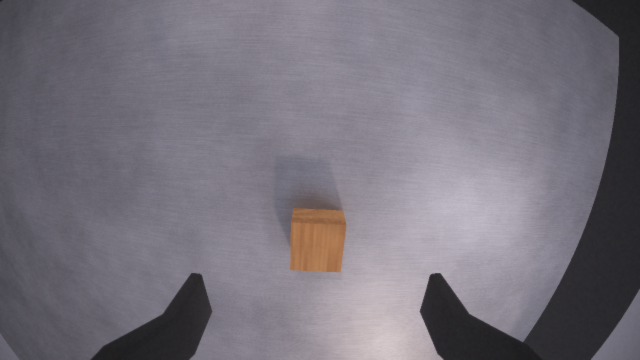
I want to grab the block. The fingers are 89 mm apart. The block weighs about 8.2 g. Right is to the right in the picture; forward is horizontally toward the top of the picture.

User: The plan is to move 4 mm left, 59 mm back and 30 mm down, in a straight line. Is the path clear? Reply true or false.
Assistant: true

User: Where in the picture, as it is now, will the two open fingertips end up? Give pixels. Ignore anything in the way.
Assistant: (238, 331) and (383, 332)

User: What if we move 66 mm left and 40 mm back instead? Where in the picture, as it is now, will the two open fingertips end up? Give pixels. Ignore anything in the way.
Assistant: (122, 330) and (272, 356)

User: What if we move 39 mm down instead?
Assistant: (231, 245) and (400, 245)
